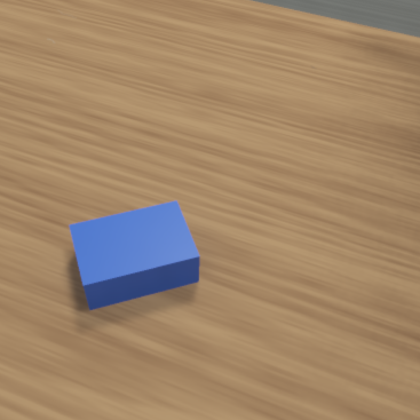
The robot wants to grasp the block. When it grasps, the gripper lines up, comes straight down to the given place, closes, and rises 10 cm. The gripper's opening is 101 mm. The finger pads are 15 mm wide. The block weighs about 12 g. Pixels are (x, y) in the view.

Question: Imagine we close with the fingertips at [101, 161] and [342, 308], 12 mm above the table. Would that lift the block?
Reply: No
